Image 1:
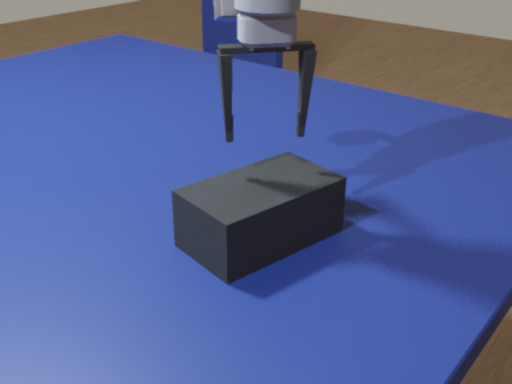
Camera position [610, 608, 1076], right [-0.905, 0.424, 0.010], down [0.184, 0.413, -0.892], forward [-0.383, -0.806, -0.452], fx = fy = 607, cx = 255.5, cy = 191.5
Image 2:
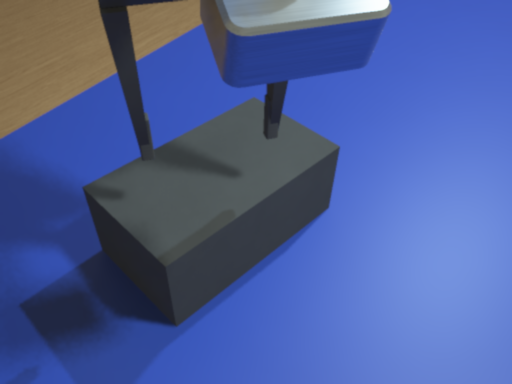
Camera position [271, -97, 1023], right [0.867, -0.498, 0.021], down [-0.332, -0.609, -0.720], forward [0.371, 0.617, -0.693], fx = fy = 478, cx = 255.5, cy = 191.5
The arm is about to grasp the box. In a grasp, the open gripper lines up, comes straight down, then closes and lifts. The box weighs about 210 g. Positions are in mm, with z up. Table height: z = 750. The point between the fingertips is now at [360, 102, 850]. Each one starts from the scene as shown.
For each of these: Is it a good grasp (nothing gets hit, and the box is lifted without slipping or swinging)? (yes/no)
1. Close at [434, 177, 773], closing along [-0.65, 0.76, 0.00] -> no
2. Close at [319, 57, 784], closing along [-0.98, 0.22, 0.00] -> no
